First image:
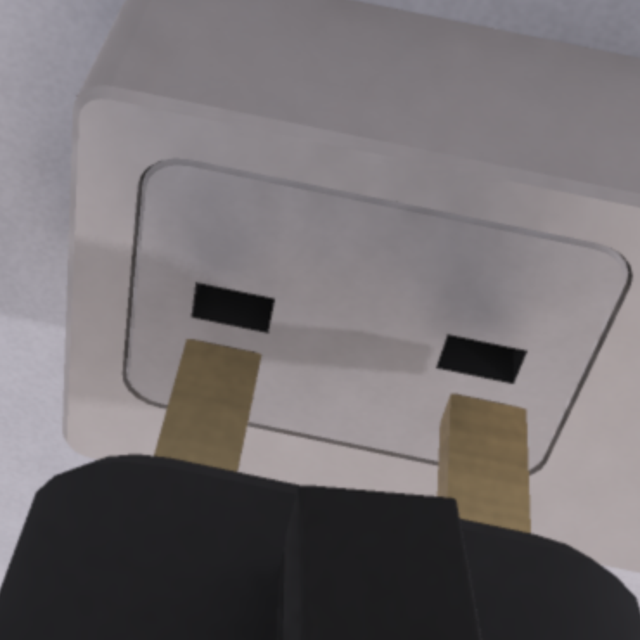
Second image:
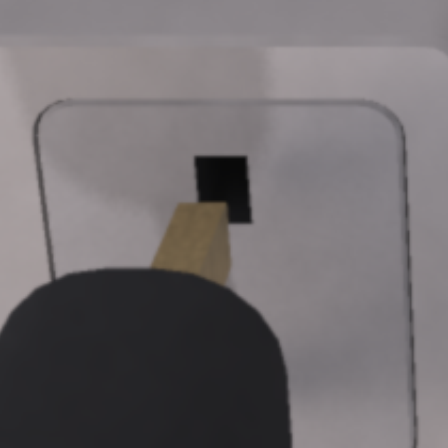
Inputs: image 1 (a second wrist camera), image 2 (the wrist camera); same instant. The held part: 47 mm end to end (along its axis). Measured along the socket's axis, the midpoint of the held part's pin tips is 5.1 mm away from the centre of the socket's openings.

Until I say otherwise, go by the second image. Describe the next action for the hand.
It's lined up and straight, so push it straight in.
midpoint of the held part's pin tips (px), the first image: (352, 383)
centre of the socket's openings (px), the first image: (356, 333)
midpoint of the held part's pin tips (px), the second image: (216, 338)
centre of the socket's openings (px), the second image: (232, 294)
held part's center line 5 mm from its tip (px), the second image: (200, 383)
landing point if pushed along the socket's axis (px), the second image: (230, 296)
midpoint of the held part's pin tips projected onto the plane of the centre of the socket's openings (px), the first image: (358, 335)
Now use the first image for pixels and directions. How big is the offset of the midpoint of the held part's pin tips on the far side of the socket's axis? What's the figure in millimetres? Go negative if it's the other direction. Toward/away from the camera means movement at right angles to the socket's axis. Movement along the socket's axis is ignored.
+0.1
